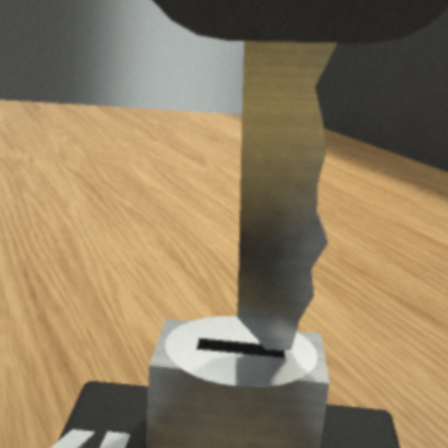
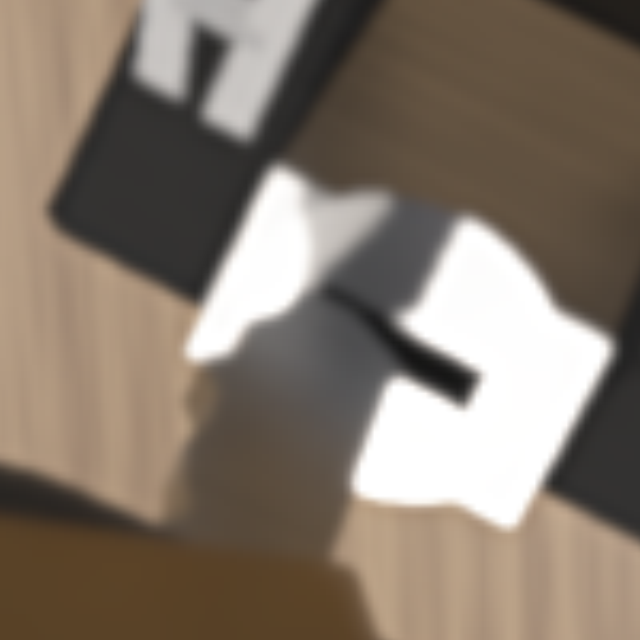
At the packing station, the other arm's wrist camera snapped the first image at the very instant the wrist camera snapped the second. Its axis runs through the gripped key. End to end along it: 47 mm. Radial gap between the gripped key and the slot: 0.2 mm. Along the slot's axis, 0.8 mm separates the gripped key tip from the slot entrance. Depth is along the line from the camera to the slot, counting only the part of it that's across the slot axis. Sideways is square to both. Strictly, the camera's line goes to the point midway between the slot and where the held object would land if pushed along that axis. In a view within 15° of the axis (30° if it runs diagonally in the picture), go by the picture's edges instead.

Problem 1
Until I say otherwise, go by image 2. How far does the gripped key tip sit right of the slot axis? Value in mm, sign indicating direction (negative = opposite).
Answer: -3.2
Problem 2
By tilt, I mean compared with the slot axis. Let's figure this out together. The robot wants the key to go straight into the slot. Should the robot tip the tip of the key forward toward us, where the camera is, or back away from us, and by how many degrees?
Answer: Forward toward us, 7 degrees.
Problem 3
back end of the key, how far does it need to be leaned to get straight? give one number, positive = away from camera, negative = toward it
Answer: +7°
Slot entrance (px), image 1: (241, 348)
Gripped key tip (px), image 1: (278, 343)
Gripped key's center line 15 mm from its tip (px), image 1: (288, 177)
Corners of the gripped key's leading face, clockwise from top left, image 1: (265, 336), (290, 337), (291, 350), (265, 349)
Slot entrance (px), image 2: (393, 348)
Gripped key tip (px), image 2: (317, 319)
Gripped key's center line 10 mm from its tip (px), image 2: (274, 417)
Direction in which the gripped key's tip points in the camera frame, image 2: [0.22, -0.25, 0.94]
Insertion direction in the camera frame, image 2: [0.31, -0.33, 0.89]
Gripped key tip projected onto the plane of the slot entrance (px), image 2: (322, 310)
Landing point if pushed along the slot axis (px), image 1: (277, 351)
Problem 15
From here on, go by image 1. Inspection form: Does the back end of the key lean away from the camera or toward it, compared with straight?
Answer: The back end leans 7° toward the camera.
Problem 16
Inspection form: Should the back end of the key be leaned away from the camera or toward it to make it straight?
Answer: The back end should be leaned 7° away from the camera.
